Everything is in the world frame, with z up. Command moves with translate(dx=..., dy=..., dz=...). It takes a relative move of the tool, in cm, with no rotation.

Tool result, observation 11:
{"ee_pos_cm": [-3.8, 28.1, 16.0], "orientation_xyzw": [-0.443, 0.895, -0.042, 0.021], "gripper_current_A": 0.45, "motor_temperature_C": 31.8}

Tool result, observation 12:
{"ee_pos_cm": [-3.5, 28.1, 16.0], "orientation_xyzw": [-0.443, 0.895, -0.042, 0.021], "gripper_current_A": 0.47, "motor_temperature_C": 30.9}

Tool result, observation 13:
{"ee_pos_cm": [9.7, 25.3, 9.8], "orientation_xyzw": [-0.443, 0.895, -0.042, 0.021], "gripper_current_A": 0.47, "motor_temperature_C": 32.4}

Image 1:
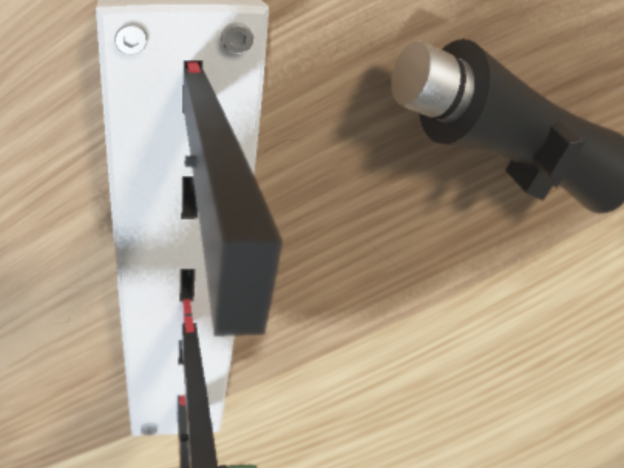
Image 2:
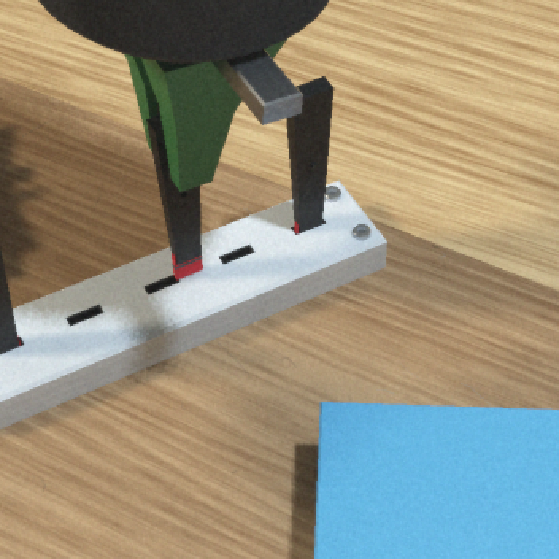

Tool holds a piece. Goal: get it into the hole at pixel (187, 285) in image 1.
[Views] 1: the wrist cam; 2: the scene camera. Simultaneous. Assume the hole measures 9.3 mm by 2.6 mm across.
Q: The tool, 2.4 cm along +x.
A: translate(dx=2.4, dy=0.0, dz=0.0)

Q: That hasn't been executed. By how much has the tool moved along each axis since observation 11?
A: [13.5, -2.8, -6.2]

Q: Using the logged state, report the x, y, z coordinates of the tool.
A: [9.7, 25.3, 9.8]

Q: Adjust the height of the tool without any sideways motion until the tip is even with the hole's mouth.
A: translate(dx=0.0, dy=0.0, dz=0.0)
